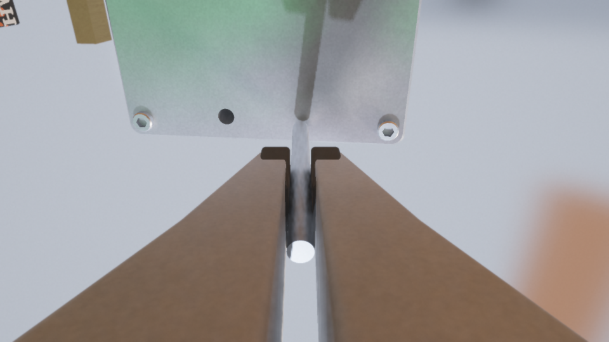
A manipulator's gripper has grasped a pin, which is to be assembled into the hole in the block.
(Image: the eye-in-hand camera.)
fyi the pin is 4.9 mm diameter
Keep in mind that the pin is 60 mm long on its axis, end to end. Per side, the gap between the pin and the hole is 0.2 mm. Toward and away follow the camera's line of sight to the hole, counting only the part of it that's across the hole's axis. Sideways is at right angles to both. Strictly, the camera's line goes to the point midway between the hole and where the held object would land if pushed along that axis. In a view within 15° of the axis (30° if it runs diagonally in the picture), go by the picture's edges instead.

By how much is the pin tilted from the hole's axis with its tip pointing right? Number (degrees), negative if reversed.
-5

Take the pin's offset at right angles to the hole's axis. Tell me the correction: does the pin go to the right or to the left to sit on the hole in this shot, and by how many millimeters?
To the left, 22.0 millimeters

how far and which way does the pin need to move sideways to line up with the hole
22.0 mm left
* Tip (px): (300, 128)
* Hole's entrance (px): (226, 116)
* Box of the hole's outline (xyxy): [218, 108, 234, 124]
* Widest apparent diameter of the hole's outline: 17 px
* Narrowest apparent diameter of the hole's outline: 15 px
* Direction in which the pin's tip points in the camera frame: [0.00, -0.46, 0.89]
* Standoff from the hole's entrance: 3.3 mm
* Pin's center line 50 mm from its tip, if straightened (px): (274, 216)
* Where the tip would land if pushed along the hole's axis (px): (301, 125)
